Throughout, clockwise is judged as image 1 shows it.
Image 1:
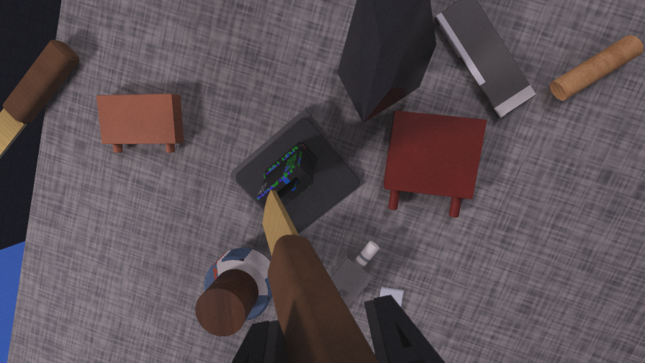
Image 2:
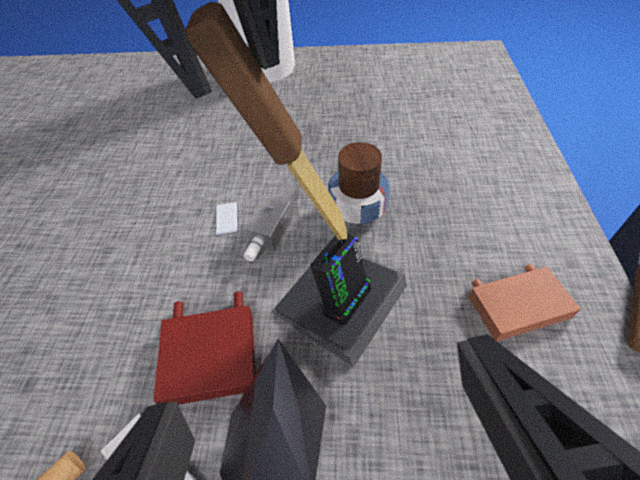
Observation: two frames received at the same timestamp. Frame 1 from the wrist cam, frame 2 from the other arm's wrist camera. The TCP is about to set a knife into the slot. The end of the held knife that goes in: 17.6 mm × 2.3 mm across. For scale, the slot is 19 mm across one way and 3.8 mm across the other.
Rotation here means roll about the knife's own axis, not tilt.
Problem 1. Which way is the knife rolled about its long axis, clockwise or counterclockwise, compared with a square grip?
Clockwise

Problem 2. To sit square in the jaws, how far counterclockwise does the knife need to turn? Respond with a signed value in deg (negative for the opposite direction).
30
